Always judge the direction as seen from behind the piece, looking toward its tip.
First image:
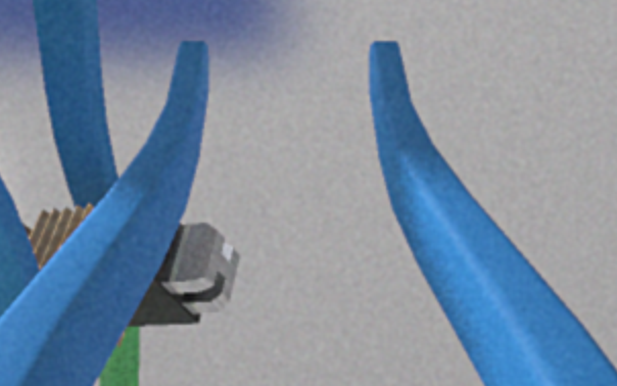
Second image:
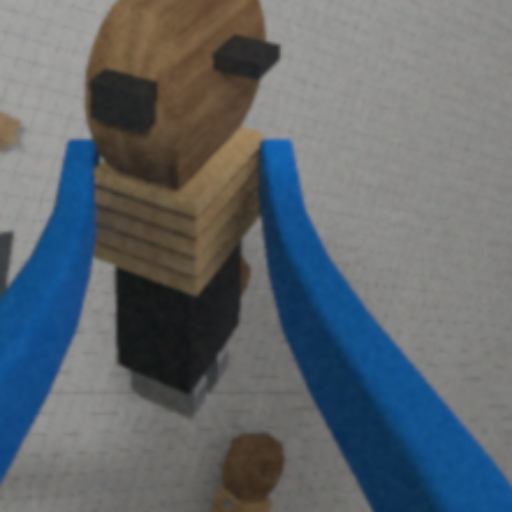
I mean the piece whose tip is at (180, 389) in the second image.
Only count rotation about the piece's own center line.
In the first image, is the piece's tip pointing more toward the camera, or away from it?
Toward
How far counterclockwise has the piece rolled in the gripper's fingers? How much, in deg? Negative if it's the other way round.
-29
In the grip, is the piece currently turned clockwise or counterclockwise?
Clockwise
